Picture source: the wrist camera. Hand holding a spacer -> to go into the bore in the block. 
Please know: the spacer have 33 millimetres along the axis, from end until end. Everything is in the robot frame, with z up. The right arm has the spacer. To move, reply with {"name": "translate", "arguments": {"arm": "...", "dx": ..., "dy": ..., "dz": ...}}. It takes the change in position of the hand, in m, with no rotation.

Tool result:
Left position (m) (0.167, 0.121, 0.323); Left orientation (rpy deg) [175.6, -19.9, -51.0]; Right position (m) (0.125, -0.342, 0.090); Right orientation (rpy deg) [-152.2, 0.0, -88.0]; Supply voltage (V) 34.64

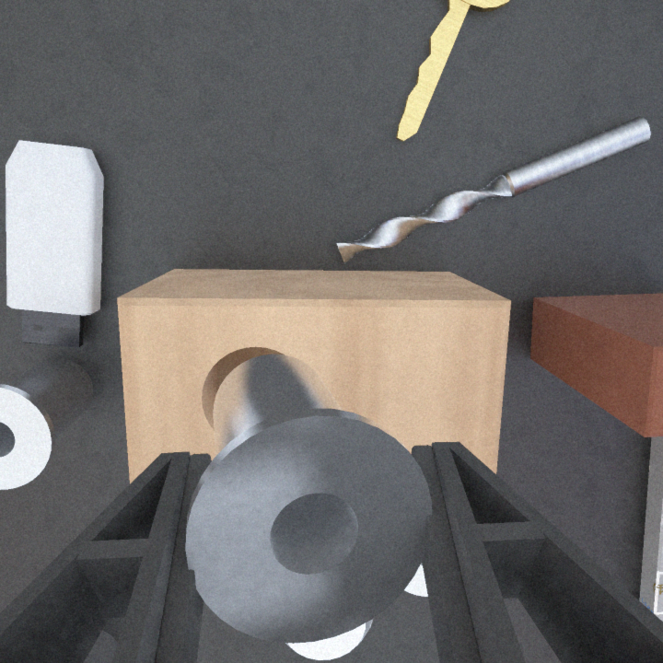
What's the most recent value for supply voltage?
34.64 V
